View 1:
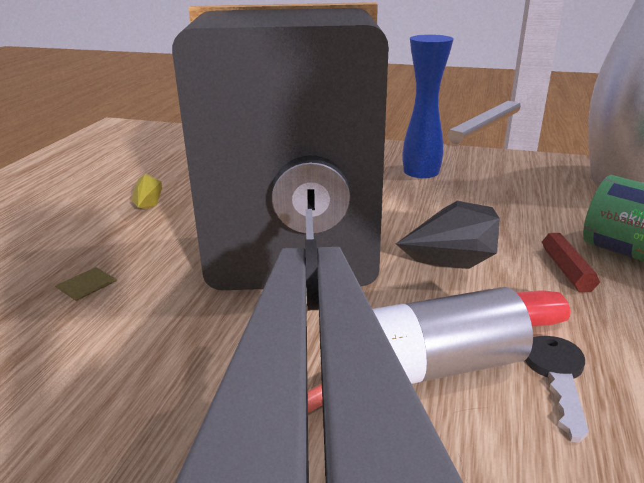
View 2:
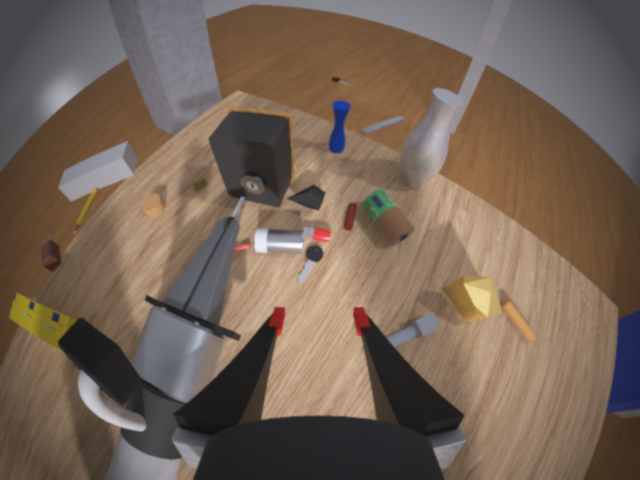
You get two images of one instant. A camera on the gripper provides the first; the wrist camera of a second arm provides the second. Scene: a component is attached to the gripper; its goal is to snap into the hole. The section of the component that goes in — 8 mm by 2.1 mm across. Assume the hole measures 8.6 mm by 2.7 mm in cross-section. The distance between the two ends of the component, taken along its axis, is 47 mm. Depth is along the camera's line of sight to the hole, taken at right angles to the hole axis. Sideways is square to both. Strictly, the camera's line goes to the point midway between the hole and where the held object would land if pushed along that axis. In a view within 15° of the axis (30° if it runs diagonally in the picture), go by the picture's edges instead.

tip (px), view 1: (308, 215)
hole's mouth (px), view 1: (311, 199)
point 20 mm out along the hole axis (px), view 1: (311, 224)
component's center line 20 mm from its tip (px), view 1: (310, 244)
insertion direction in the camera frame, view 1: [-0.03, -0.49, 0.87]
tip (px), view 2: (243, 197)
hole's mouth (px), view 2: (252, 185)
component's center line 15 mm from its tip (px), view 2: (238, 208)
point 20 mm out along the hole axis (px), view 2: (245, 199)
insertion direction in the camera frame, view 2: [0.25, -0.85, 0.47]
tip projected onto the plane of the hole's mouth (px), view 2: (251, 183)
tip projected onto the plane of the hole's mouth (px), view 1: (308, 191)

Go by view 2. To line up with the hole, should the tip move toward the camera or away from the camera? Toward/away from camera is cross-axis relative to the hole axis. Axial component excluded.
away

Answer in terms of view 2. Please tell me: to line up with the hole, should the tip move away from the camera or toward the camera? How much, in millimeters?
away, 2 mm

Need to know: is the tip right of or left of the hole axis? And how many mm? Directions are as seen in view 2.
left, 2 mm

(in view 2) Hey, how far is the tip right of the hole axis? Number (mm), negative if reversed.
-2

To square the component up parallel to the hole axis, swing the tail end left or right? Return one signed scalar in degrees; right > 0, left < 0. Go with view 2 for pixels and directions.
-1

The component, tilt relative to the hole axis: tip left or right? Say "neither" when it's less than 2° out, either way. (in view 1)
neither

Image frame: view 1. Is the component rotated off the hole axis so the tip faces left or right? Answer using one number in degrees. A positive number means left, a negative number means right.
1
